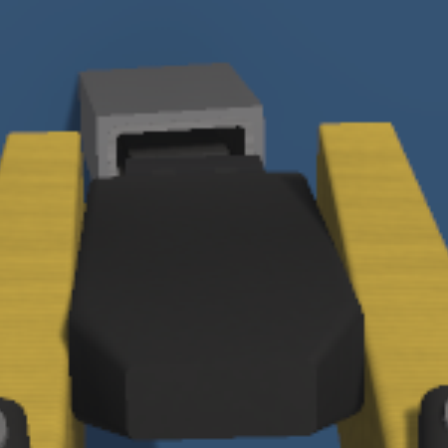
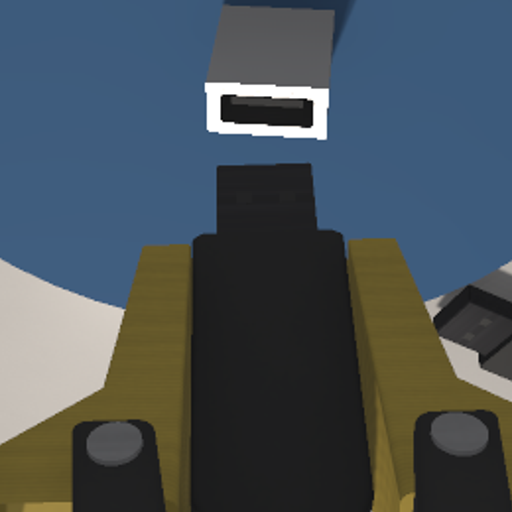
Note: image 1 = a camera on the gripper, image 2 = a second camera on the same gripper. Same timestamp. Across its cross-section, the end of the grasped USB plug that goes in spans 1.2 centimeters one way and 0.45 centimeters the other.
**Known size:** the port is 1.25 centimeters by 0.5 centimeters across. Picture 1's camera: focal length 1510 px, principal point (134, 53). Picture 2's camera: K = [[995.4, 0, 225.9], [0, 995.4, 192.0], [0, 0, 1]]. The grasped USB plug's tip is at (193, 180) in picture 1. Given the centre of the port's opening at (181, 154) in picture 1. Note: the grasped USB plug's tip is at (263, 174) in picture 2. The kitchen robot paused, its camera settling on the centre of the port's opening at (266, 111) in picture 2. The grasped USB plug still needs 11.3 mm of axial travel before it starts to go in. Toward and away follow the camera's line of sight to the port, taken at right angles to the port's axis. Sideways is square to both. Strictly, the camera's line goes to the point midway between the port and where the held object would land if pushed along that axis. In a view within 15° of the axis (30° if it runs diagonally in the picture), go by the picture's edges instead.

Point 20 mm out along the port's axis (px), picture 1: (219, 224)
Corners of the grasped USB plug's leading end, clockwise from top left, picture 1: (125, 157), (260, 153), (261, 202), (127, 207)
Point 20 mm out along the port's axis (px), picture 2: (251, 217)
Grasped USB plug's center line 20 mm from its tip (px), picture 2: (270, 304)
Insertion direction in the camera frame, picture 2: [0.12, -0.70, 0.70]
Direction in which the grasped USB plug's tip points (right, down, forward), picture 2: [-0.01, -0.75, 0.66]
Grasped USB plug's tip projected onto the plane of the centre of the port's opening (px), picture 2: (271, 117)
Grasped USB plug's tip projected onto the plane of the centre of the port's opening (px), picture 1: (174, 144)

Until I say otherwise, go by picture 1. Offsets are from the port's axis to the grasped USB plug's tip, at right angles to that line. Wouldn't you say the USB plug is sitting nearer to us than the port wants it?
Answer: Yes

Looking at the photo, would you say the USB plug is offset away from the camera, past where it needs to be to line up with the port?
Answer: No

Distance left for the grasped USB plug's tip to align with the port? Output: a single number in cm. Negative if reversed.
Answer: 0.0

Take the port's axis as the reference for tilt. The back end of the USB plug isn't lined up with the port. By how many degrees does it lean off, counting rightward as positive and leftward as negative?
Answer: -5°

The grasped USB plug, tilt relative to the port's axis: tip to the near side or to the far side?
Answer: Far side
